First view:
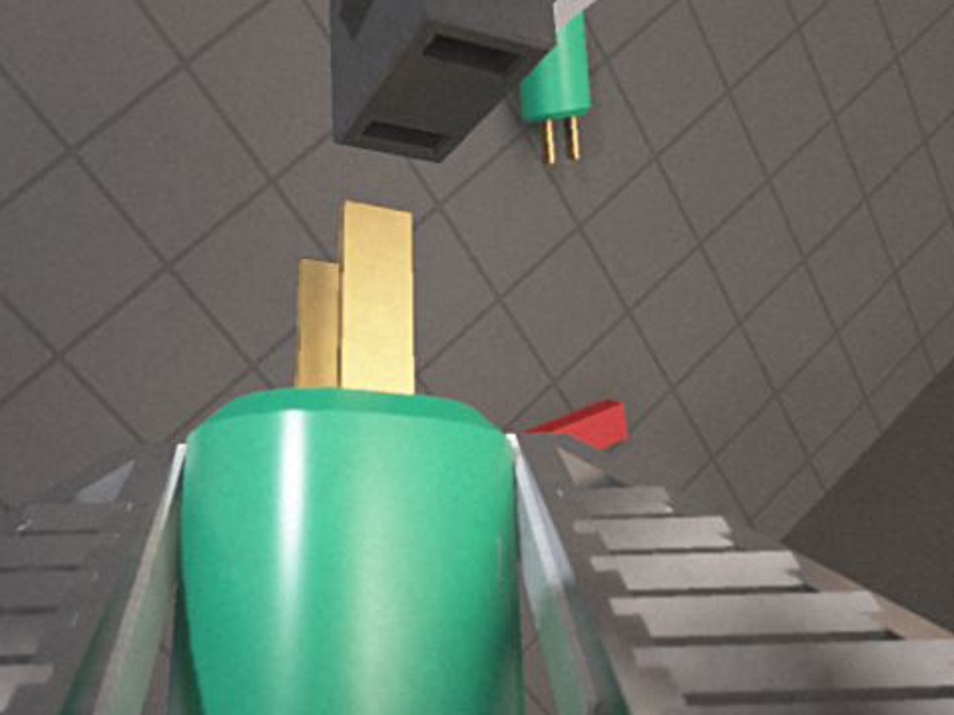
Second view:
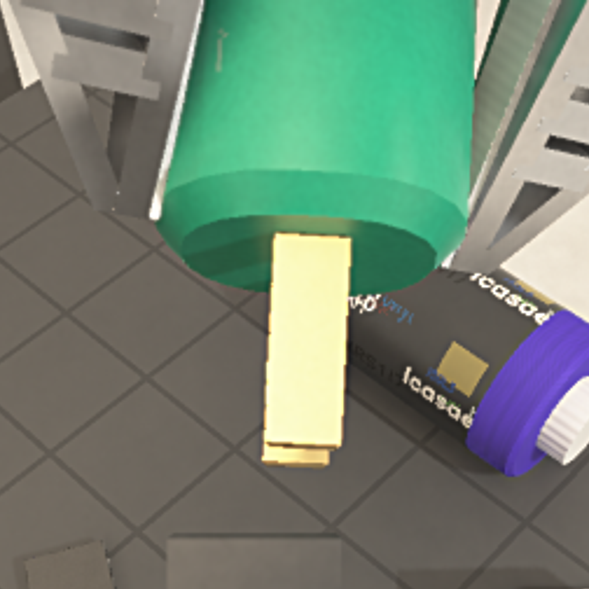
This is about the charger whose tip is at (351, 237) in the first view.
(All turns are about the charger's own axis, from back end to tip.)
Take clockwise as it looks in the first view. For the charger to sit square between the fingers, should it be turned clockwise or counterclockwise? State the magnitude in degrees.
Counterclockwise, 21.3°
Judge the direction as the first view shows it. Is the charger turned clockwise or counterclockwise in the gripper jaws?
Clockwise
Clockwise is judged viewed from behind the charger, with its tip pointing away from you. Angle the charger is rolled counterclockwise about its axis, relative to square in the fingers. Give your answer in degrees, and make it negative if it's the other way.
-21.3
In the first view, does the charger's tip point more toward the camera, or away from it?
Away
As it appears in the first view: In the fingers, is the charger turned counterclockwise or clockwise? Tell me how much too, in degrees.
Clockwise, 21.3°
